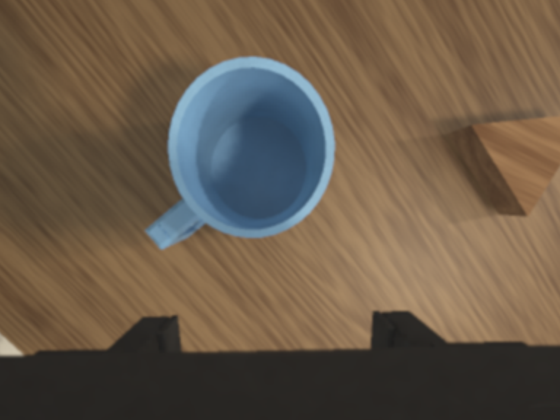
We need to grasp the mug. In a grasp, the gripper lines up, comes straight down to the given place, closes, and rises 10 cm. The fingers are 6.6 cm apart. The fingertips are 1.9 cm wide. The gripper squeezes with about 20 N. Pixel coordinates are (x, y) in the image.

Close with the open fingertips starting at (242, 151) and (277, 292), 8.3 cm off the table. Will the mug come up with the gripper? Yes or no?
Yes
